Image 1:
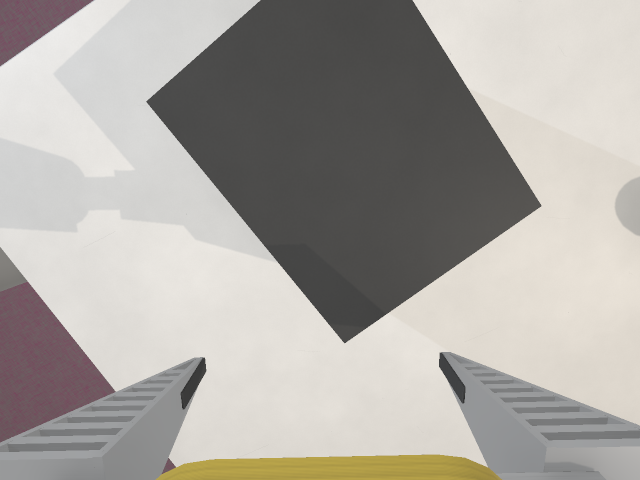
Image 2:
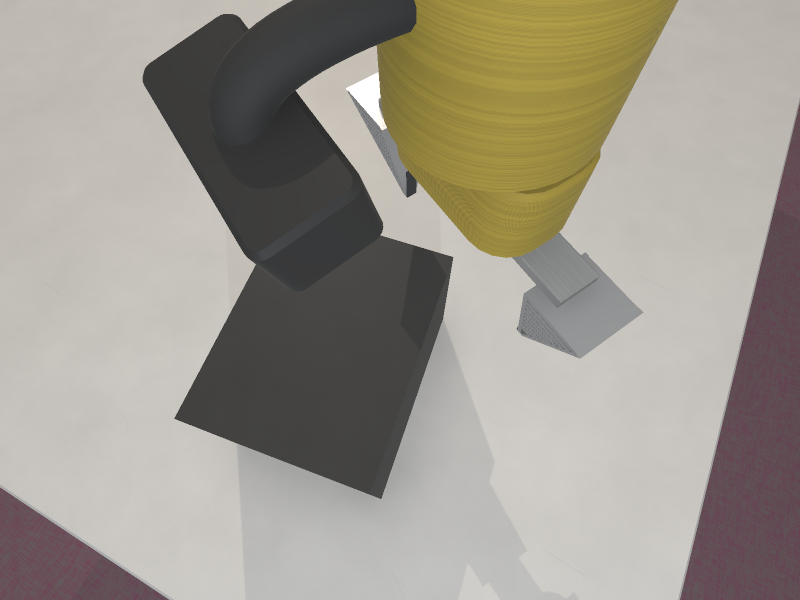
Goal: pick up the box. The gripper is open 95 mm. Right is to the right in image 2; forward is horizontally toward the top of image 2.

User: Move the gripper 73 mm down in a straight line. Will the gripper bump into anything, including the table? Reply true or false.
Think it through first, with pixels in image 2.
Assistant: Path of the gripper's tip: (463, 256) to (452, 309)
Height above the table: 117 mm to 44 mm
Nothing is in the way.
Answer: false
